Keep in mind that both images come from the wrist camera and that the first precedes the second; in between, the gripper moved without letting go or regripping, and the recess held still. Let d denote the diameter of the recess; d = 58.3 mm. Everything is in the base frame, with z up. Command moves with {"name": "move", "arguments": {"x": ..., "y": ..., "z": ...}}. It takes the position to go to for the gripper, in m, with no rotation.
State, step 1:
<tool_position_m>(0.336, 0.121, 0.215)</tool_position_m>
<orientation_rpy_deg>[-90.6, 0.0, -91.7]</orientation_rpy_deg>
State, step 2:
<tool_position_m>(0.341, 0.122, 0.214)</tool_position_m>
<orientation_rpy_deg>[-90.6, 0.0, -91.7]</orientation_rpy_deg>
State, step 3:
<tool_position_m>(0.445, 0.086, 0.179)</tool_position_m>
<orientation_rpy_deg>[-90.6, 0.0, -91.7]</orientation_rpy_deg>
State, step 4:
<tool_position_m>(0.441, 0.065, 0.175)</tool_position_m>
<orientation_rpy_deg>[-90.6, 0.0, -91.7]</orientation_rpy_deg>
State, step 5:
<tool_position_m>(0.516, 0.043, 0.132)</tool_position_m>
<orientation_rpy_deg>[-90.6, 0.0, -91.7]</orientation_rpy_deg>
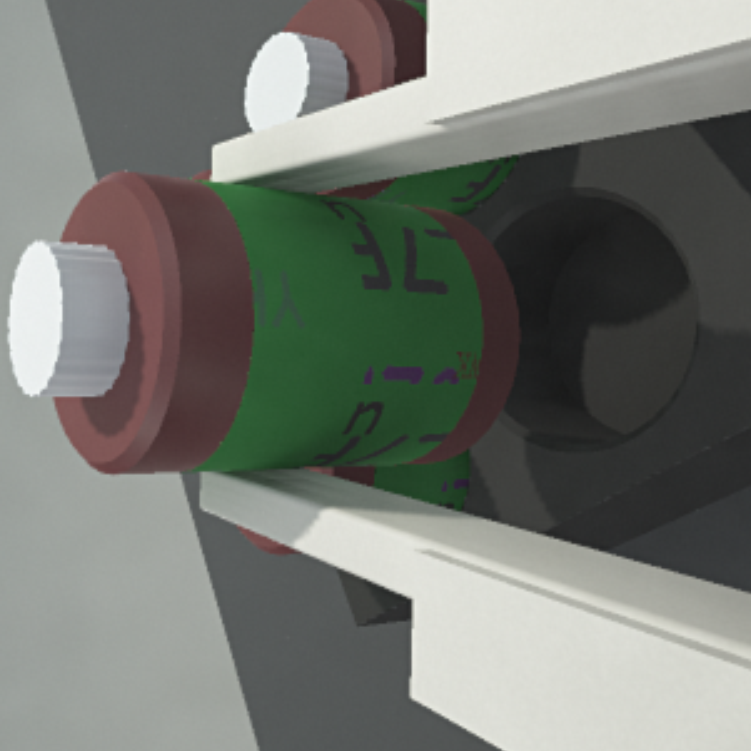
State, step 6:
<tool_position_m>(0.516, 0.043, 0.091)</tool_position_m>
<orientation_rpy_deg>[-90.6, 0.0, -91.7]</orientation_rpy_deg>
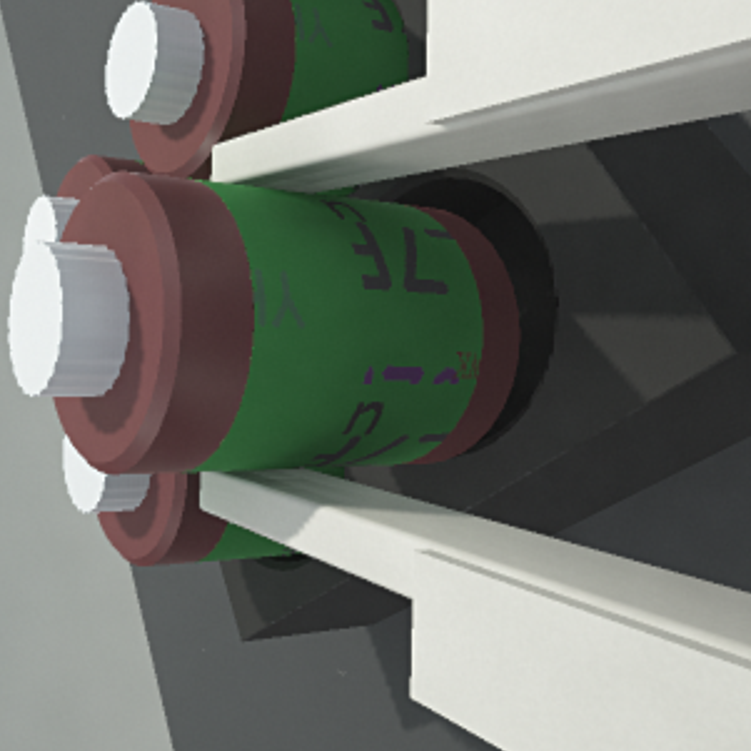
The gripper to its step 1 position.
{"name": "move", "arguments": {"x": 0.336, "y": 0.121, "z": 0.215}}
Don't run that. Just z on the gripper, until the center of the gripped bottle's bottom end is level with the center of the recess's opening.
{"name": "move", "arguments": {"x": 0.516, "y": 0.043, "z": 0.088}}
